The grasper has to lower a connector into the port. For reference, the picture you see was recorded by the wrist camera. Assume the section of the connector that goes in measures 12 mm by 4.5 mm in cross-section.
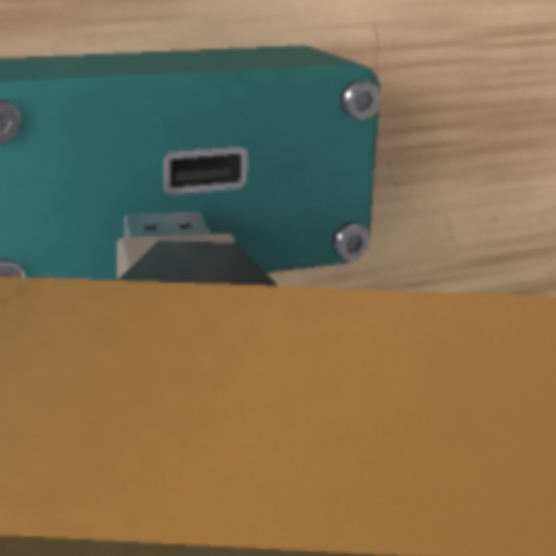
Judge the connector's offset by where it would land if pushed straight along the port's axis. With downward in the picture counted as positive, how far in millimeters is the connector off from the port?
+6.9 mm

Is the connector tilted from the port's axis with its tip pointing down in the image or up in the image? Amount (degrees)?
2° up
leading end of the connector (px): (162, 225)
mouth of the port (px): (205, 170)
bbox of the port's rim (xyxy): [168, 153, 241, 188]
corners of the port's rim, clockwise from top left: (169, 158), (241, 153), (240, 182), (168, 188)
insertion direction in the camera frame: [-0.29, -0.22, 0.93]
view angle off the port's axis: 27°
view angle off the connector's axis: 25°
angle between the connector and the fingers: 12°
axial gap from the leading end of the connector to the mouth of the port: 4.6 mm
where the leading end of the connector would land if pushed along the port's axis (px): (153, 216)
